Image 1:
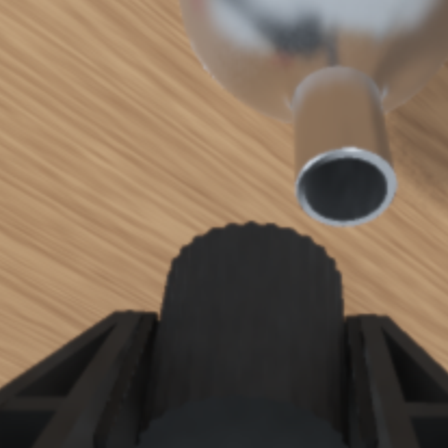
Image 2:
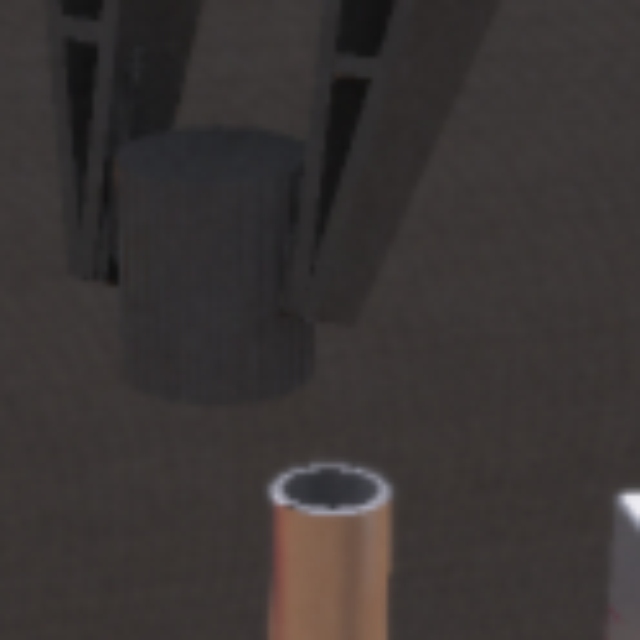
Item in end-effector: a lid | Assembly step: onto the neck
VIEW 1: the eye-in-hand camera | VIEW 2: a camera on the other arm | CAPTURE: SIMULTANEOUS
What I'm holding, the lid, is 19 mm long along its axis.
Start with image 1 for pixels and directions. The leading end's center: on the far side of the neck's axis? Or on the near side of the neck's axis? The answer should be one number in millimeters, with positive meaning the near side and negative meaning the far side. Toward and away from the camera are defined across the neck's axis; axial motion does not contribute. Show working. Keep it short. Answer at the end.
Image 1: leading end at (255, 287), neck at (346, 190)
Image 2: leading end at (218, 371), neck at (330, 488)
Let g be the gap along the axis, d the offset away from image 1's camera, and s the offset to the right in image 1
s ≈ -9.7 mm
In image 1 it looks 8.5 mm out along the axis: 0.65 g + 0.76 d + 0.06 s = 8.5
In image 2 it looks 10.0 mm out along the axis: 0.92 g - 0.36 d - 0.17 s = 10.0
Solving: g = 10.3 mm, d = 3.1 mm
Answer: -3.1
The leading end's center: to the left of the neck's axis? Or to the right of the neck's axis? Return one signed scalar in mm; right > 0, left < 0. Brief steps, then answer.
Leading end at (255, 287), neck at (346, 190)
Gap along the axis ≈ 10.4 mm
Pushed straight on, it lands at (256, 216)
Its miss has a component of 90.7 px left
Scale that way ≈ 9.35 px/mm
Offset = 90.7 / 9.35 = 9.7 mm
Answer: -9.7
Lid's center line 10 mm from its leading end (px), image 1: (249, 369)
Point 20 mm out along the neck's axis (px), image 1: (362, 338)
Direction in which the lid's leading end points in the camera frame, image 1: [0.00, -0.60, 0.80]
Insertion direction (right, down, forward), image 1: [-0.03, -0.61, 0.79]
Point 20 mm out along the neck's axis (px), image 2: (335, 273)
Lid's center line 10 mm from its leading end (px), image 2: (216, 261)
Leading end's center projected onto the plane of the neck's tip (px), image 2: (218, 481)
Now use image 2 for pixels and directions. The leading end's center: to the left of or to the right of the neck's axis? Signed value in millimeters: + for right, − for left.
-10.1
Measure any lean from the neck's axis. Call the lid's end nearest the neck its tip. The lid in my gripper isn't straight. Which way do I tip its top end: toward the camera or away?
Toward the camera.
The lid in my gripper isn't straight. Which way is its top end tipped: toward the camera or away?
Away from the camera.
